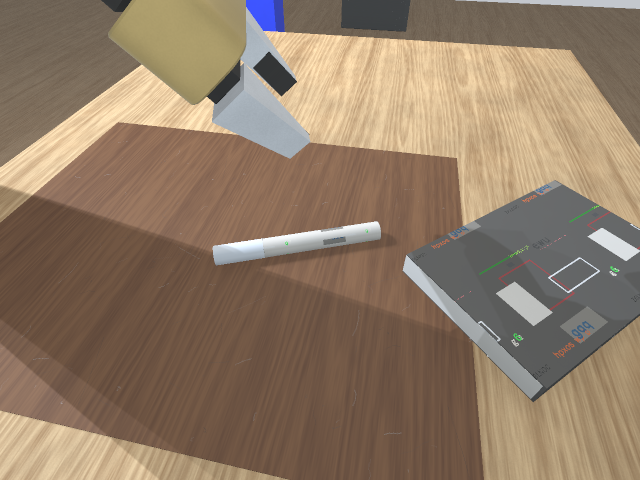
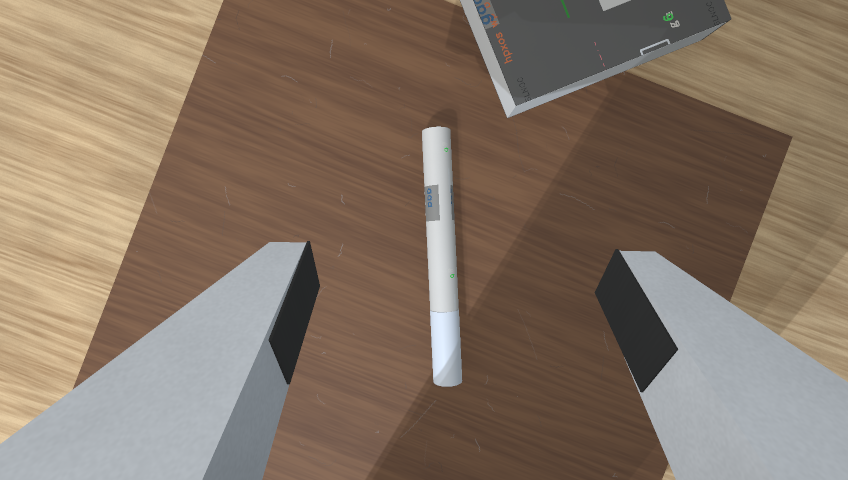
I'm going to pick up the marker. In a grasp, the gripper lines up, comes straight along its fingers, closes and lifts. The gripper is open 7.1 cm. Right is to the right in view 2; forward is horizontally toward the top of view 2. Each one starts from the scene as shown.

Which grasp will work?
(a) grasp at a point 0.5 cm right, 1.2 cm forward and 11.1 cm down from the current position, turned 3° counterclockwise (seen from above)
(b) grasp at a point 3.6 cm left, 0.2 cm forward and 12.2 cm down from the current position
(a)

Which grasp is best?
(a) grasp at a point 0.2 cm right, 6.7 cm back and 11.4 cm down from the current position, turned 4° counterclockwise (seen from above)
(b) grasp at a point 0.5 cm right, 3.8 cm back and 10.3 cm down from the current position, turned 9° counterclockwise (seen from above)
(a)

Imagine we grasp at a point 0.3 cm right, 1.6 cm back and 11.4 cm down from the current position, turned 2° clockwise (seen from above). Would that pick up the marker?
Yes.

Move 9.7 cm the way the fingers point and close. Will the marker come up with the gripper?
No.

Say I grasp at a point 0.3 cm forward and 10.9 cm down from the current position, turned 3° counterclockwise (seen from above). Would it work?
Yes

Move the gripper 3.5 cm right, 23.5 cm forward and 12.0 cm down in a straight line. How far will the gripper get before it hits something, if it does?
About 21.8 cm
